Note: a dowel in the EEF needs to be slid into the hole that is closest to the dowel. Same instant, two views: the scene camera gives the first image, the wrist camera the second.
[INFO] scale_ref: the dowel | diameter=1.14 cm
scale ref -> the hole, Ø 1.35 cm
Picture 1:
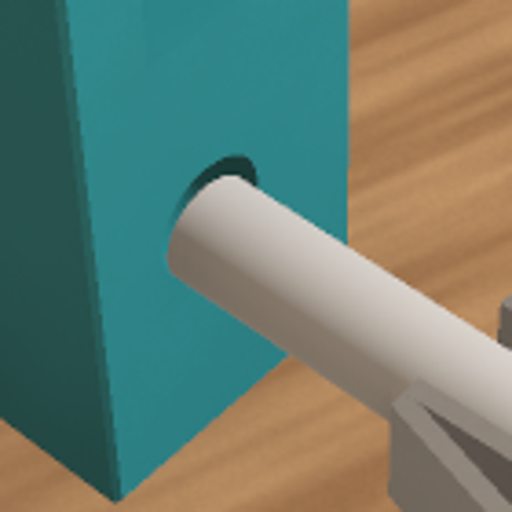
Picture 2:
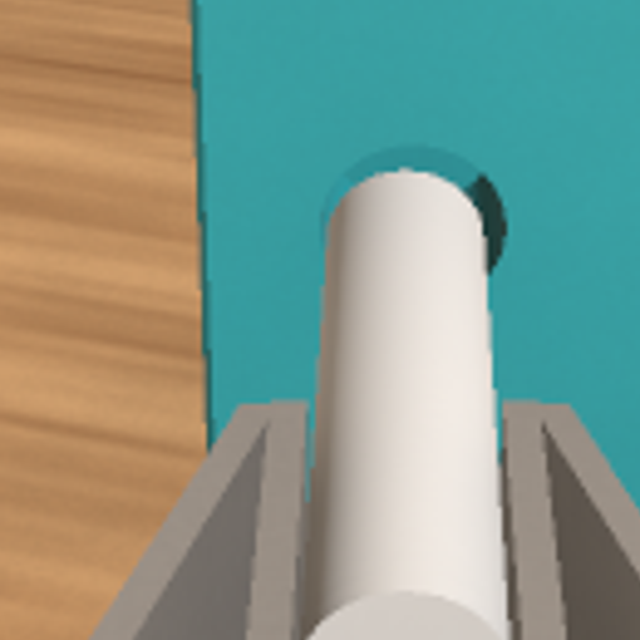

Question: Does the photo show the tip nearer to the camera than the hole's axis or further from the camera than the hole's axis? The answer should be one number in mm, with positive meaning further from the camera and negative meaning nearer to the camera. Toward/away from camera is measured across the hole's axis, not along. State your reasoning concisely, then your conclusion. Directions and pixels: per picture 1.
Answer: Picture 1: tip at (208, 227), hole at (210, 217)
Picture 2: tip at (405, 240), hole at (413, 228)
Let g be the gap along the axis, d the offset away from picture 1's camera, and s the offset downward in picture 1
s ≈ 0.9 mm
In picture 1 it looks 0.4 mm out along the axis: 0.87 g + 0.49 d = 0.4
In picture 2 it looks -0.6 mm across the axis (right is positive): 0.55 d - 0.84 s = -0.6
Solving: g = 0.3 mm, d = 0.3 mm
Final answer: 0.3
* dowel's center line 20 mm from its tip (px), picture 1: (366, 331)
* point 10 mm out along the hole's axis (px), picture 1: (288, 267)
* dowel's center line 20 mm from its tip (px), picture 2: (405, 400)
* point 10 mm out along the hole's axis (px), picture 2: (414, 302)
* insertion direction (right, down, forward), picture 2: [0.00, -0.36, 0.93]
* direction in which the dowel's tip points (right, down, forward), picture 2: [0.01, -0.37, 0.93]
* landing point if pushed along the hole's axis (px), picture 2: (405, 238)
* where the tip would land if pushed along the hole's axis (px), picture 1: (206, 226)
